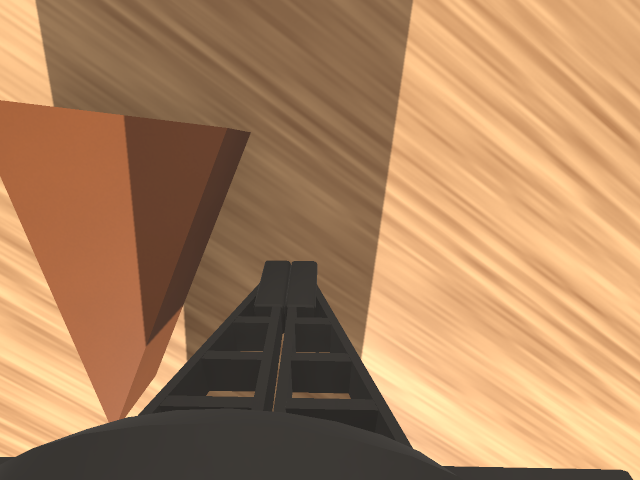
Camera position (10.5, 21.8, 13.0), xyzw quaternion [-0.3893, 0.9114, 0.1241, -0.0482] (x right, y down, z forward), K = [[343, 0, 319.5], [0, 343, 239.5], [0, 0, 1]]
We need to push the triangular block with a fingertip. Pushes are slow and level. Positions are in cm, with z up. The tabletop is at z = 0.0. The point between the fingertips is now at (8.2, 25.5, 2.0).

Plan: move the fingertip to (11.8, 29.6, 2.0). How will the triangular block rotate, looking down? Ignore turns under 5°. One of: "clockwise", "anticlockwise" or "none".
clockwise

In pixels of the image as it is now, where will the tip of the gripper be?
(135, 278)

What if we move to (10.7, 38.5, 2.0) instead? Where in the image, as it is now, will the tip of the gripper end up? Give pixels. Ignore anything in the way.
(19, 441)

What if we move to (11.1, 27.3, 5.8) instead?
(133, 299)

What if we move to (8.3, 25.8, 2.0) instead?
(283, 277)
